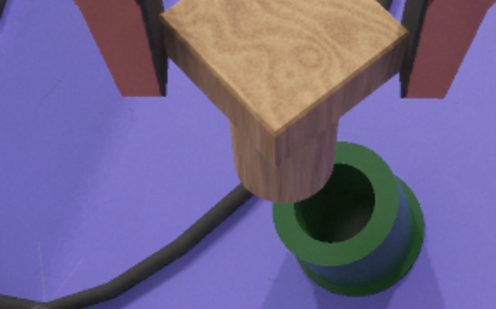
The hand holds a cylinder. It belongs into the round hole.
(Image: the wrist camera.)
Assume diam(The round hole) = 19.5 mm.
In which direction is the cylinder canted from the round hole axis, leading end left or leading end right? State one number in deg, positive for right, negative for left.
-18
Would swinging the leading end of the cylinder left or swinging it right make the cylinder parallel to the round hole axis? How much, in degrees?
18° right
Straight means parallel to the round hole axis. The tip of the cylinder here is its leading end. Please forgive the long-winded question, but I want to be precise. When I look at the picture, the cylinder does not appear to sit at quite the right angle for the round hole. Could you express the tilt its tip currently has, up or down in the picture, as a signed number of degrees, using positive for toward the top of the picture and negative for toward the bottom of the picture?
-6°
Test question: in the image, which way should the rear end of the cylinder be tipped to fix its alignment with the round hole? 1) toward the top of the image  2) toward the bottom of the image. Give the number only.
2
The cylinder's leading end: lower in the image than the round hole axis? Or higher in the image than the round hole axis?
lower
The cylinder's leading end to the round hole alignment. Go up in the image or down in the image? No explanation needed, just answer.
up
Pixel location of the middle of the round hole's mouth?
(334, 202)
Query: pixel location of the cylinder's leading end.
(283, 161)
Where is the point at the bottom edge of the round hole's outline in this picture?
(334, 242)
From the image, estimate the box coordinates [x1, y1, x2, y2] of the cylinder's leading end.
[244, 127, 323, 197]
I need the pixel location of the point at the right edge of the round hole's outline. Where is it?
(375, 198)
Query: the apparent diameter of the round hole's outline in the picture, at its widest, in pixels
84
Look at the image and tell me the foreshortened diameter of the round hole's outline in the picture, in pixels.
76
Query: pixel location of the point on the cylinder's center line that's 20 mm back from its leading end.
(283, 108)
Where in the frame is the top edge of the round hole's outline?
(333, 163)
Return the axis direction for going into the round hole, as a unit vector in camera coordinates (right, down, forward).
[0.28, 0.27, 0.92]
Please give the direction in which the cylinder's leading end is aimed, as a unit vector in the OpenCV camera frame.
[-0.03, 0.38, 0.93]
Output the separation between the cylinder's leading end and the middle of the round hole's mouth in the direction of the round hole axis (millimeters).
38.8
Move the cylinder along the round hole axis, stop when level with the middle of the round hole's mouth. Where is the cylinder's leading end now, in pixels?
(335, 220)
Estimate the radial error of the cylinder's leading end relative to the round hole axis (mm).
4.4
